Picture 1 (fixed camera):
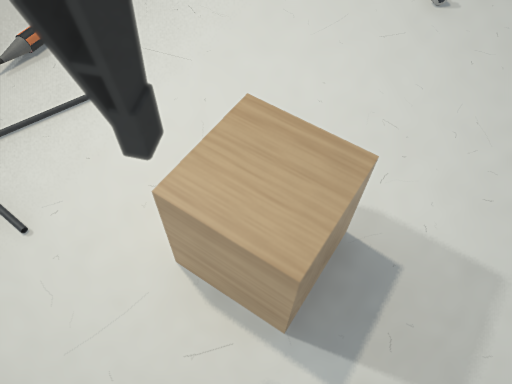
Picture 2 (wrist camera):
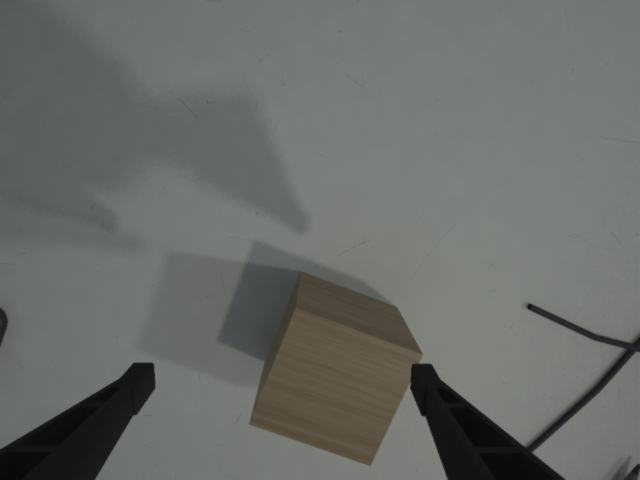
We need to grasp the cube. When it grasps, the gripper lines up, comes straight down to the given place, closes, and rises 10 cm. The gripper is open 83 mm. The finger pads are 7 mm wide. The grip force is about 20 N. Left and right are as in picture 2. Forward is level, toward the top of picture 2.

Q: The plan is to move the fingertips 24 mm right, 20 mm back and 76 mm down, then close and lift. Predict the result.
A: It's held firmly, and lifts cleanly.
